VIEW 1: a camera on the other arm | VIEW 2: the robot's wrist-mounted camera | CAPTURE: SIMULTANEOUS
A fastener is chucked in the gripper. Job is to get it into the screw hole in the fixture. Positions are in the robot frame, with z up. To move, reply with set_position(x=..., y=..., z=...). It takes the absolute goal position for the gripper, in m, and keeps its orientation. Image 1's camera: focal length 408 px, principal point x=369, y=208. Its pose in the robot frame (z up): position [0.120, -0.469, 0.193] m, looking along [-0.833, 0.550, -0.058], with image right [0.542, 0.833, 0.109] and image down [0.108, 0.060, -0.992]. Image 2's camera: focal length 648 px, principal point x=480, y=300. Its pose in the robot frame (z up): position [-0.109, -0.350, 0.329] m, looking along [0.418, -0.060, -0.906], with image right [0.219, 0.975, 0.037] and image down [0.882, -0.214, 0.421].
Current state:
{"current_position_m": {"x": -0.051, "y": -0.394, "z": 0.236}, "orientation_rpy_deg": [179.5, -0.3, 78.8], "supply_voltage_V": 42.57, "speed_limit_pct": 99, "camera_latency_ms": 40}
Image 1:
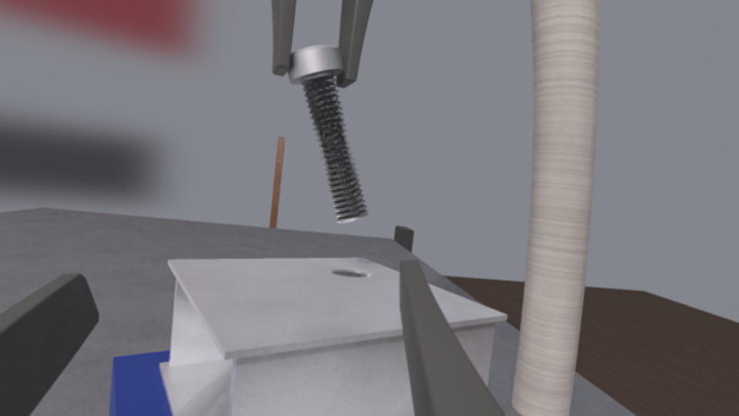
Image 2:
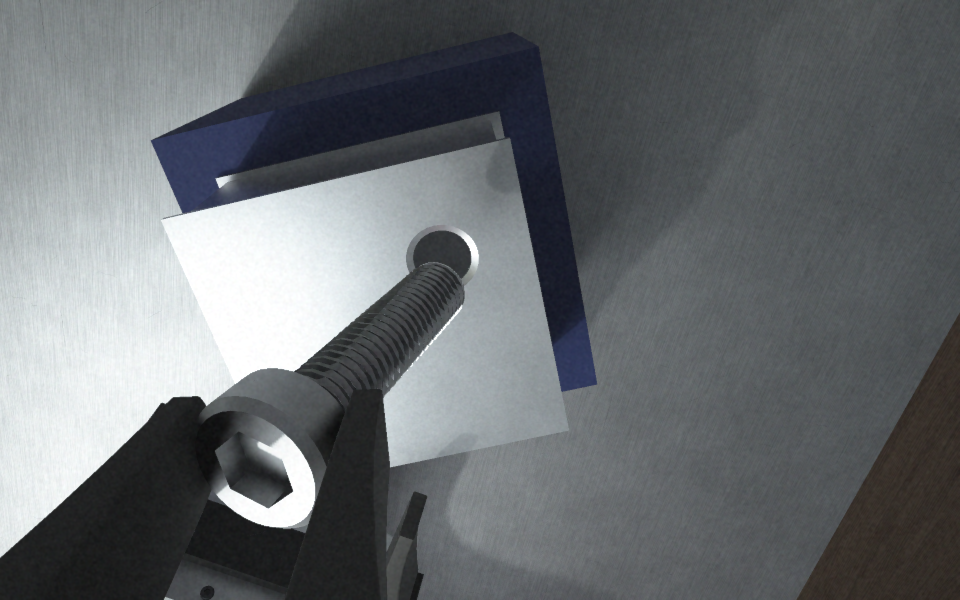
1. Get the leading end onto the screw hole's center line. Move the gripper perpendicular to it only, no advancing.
set_position(x=-0.050, y=-0.394, z=0.236)

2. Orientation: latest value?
[179.5, -0.3, 78.8]

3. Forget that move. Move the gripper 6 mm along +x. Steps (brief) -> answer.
Now at {"x": -0.051, "y": -0.394, "z": 0.236}
Move by {"x": 0.006, "y": 0.000, "z": 0.000}
x: -0.051 + 0.006 = -0.045
y: -0.394 + 0.000 = -0.394
z: 0.236 + 0.000 = 0.236
Answer: set_position(x=-0.045, y=-0.394, z=0.236)
